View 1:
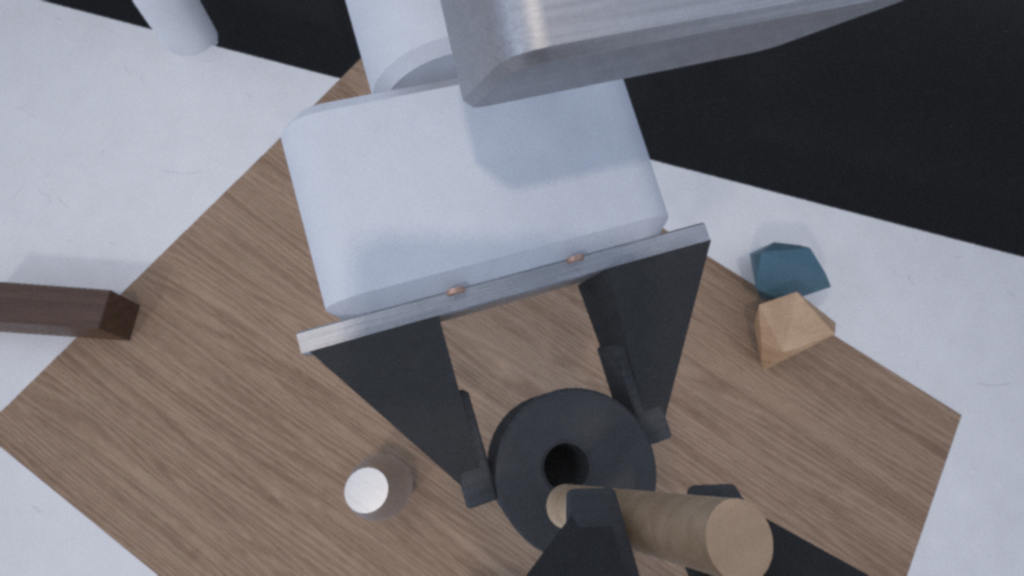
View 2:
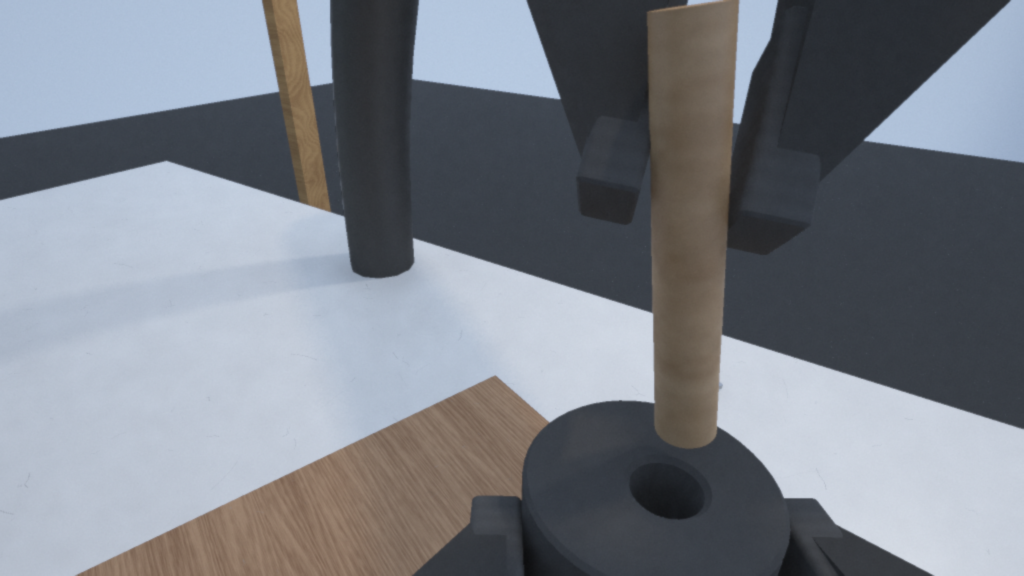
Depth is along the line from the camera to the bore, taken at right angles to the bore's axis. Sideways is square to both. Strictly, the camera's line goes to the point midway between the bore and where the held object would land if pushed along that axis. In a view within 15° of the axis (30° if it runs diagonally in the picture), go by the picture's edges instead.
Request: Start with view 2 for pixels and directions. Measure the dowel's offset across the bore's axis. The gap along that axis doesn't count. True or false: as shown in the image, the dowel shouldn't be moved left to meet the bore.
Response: False

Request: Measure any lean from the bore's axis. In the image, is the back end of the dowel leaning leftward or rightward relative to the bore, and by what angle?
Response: Leftward, 7°

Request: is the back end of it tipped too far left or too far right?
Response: left

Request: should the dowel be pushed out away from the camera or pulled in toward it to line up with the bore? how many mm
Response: pulled in toward the camera, 8.5 mm

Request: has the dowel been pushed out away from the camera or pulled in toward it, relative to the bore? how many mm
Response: pushed out away from the camera, 8.5 mm

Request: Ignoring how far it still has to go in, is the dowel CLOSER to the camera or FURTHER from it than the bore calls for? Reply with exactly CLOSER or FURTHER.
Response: FURTHER

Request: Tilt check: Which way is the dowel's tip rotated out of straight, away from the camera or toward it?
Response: The tip is rotated 5° away from the camera.
